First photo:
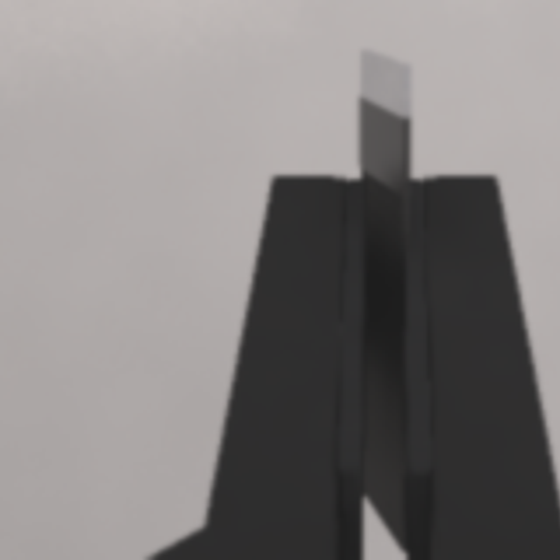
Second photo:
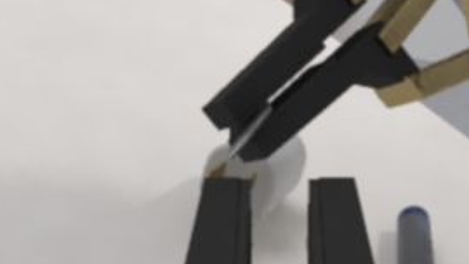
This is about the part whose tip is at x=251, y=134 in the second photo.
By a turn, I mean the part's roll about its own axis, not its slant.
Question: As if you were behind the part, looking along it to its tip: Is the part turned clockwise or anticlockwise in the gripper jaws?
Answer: Clockwise
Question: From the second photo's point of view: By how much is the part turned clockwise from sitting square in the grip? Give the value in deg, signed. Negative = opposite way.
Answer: -14
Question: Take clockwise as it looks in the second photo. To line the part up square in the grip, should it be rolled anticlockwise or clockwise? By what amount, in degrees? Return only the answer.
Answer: 14° clockwise
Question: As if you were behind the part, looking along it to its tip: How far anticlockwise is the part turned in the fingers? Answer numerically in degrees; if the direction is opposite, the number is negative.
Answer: -14
